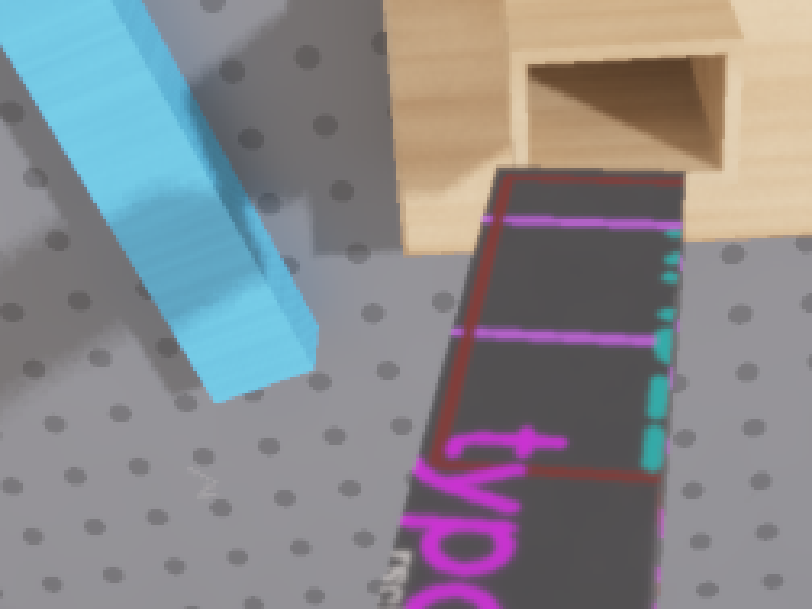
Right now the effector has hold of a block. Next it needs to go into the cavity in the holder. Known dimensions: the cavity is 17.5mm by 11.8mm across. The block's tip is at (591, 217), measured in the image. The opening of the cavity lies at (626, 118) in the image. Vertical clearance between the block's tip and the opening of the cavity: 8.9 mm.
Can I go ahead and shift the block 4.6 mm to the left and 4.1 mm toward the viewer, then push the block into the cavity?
Not yet. That move goes the wrong way. Swing the block's tail end 9° to the right, pivoting on its tip. Shift the block 4.6 mm to the right and 4.1 mm toward the viewer. Then slide it straight in.
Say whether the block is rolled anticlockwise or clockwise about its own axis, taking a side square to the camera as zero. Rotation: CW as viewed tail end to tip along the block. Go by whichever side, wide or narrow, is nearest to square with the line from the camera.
Anticlockwise
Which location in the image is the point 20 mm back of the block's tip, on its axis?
(568, 349)
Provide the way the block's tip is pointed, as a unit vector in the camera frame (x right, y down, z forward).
[0.20, -0.54, 0.82]
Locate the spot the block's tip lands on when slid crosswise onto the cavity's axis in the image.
(636, 166)
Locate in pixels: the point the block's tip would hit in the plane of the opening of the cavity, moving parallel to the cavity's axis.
(583, 168)
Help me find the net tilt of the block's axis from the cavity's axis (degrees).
9°
